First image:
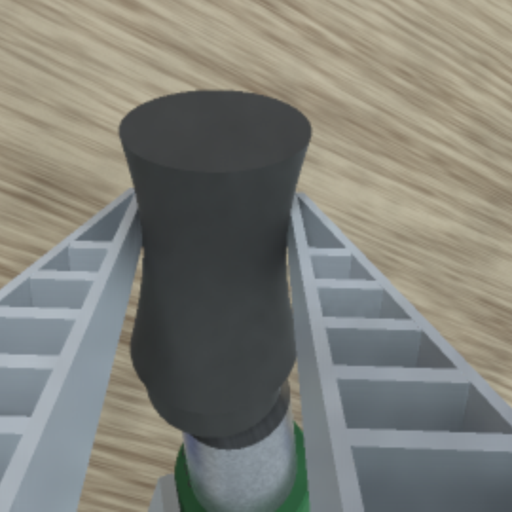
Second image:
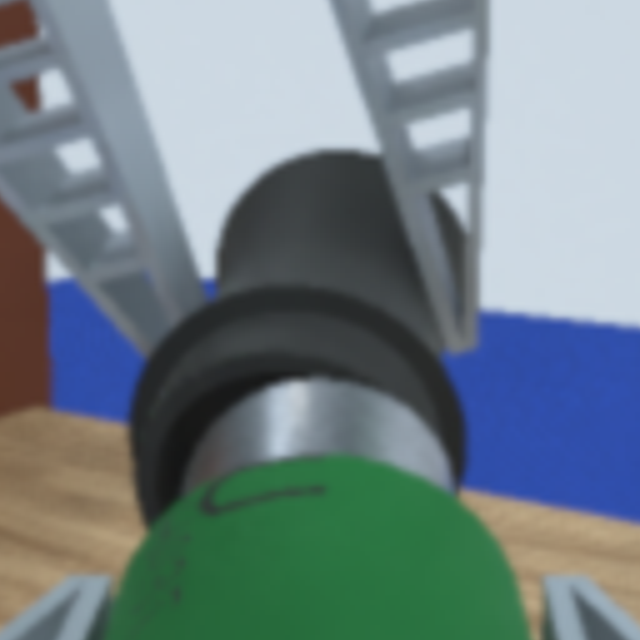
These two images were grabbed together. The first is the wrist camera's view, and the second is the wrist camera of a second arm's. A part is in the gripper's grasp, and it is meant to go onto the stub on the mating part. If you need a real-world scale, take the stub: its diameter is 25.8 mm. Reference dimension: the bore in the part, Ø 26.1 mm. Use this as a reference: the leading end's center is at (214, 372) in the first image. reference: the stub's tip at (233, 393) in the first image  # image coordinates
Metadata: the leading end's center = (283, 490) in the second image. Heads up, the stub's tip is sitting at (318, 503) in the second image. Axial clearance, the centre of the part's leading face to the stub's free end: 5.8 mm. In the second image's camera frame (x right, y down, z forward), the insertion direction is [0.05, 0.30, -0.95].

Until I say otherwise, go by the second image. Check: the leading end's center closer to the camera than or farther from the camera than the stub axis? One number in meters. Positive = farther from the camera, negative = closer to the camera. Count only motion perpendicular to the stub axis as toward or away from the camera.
0.0018

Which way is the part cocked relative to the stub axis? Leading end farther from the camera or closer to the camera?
Farther

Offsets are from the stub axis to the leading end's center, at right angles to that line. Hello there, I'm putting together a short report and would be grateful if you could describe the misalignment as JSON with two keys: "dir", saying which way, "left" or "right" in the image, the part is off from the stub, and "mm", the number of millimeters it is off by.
{"dir": "left", "mm": 3.4}

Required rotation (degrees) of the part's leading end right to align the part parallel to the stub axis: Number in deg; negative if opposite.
7

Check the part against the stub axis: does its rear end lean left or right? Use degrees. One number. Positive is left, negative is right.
-7
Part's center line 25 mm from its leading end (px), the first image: (214, 280)
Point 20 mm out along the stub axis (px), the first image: (223, 322)
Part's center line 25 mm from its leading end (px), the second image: (313, 383)
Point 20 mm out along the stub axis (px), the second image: (318, 414)
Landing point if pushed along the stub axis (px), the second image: (282, 519)
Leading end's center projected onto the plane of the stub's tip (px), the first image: (216, 392)
